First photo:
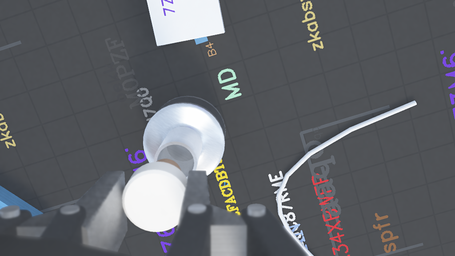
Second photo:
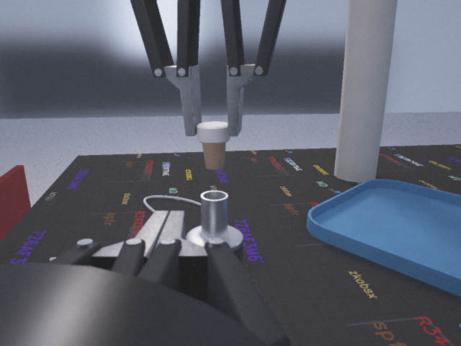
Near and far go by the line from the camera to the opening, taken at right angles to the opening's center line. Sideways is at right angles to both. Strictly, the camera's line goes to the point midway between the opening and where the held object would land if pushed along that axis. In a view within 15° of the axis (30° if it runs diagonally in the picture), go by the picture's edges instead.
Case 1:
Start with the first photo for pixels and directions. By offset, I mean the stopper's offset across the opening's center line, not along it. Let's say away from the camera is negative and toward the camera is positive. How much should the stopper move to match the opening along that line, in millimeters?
-1.7 mm

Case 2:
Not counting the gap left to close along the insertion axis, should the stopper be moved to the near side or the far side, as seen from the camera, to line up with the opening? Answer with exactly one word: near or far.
far

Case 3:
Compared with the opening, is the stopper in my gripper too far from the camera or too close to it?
It's too close to the camera.

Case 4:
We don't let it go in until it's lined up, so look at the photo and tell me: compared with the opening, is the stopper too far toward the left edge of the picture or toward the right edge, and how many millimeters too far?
Toward the left edge, 1.8 mm

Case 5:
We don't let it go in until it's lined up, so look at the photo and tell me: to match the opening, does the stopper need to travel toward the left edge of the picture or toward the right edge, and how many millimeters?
Toward the right edge, 1.8 mm

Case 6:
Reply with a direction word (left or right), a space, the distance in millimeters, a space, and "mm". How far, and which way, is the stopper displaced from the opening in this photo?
left 1.8 mm

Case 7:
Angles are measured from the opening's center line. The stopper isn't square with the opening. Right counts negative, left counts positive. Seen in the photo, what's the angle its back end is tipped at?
-2°
